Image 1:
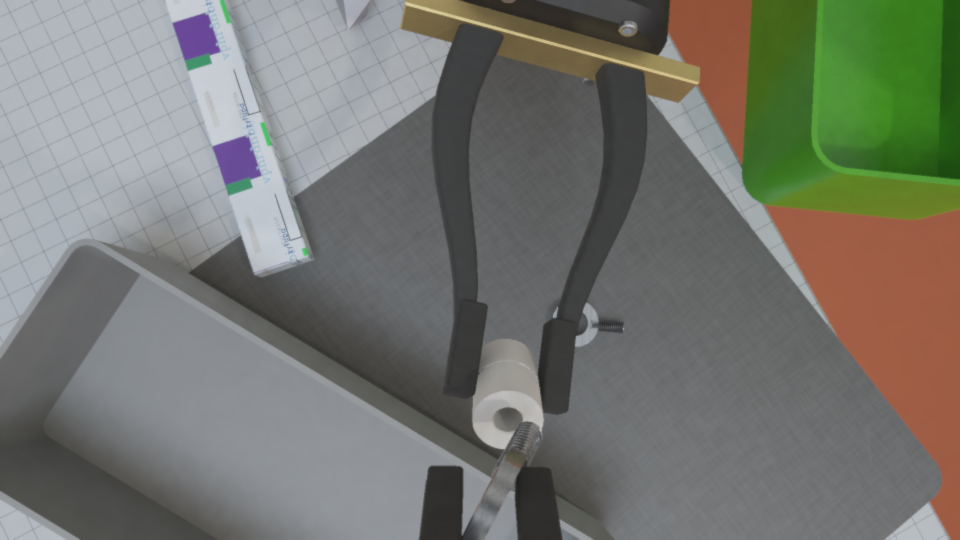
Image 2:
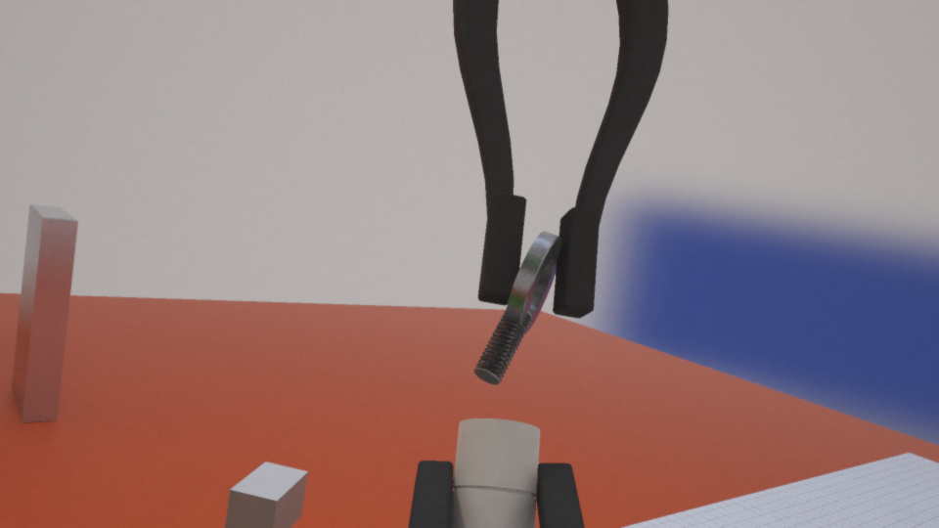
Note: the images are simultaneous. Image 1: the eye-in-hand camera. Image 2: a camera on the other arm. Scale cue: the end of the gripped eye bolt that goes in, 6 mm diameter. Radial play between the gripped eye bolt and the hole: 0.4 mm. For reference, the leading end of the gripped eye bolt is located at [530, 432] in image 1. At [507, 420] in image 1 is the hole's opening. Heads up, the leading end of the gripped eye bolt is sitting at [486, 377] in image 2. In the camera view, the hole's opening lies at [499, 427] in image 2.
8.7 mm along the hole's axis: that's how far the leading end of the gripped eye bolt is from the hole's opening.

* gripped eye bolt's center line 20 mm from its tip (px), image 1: [497, 492]
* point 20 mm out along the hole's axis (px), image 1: [511, 480]
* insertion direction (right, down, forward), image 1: [0.00, -0.41, 0.91]
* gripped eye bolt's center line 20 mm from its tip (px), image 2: [527, 297]
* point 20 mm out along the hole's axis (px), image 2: [506, 332]
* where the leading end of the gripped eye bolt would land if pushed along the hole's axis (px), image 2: [482, 421]
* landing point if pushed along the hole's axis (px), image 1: [527, 408]
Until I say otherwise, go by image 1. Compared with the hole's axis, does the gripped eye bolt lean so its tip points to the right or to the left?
right
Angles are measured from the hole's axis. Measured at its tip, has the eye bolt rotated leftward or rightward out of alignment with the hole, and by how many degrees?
Rightward, 21.6°
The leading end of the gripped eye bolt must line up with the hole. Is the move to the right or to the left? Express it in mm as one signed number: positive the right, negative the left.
-4.7
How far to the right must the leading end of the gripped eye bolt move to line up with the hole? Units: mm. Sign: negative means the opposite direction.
-4.7
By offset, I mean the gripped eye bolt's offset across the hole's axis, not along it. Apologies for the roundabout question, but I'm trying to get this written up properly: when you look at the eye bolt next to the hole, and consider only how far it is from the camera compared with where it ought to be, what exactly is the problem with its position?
It's too close to the camera
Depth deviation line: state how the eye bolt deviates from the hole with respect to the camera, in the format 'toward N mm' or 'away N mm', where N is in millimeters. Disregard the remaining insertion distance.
toward 3.0 mm
